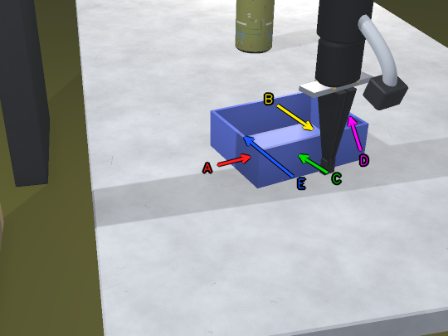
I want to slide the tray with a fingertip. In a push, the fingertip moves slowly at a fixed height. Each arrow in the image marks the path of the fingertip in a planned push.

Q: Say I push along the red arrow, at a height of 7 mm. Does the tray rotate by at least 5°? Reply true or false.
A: false
